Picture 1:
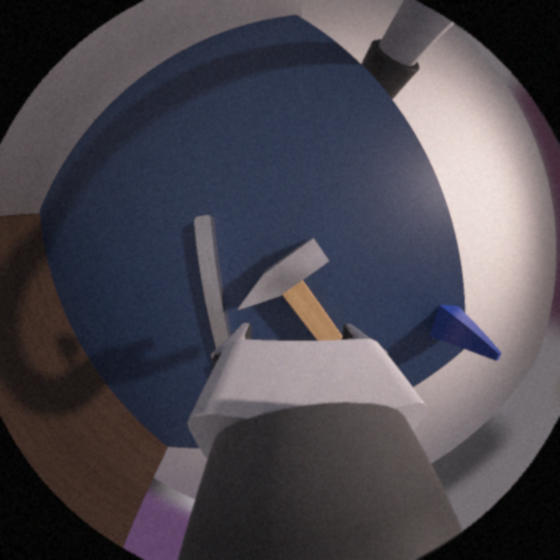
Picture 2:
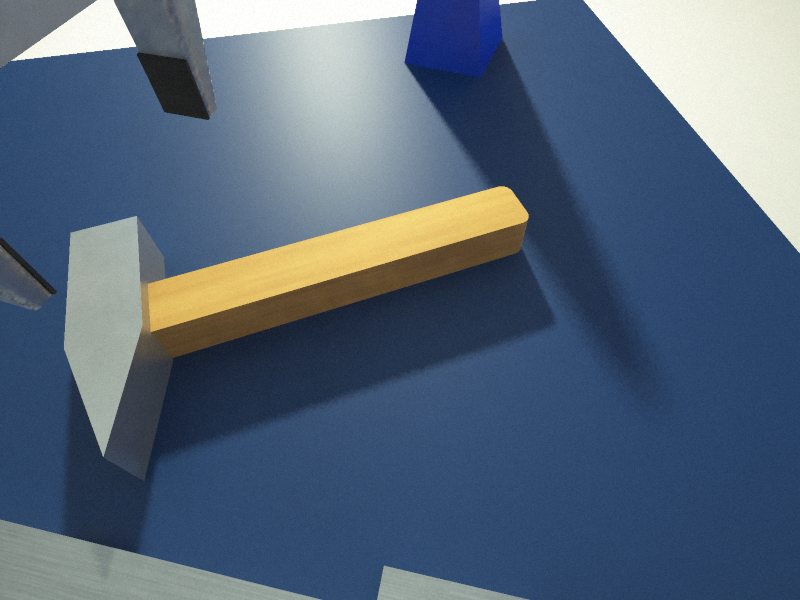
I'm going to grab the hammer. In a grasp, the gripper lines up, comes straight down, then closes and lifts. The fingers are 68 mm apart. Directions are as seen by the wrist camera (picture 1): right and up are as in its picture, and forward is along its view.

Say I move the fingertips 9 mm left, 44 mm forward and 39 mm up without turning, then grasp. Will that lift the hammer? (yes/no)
no
